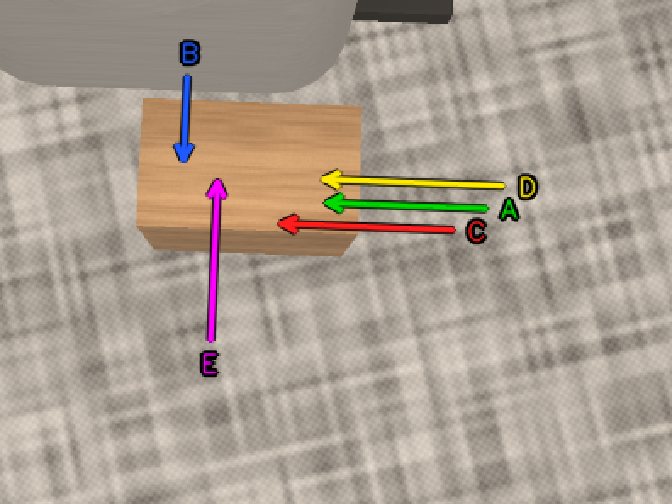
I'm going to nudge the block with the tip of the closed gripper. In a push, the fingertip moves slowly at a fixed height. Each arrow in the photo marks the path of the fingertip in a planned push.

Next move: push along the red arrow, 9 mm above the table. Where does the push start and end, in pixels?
From (452, 230) to (281, 223)

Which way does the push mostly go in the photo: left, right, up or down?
left

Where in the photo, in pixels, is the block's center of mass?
(249, 183)

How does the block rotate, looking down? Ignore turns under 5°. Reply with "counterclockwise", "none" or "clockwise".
clockwise
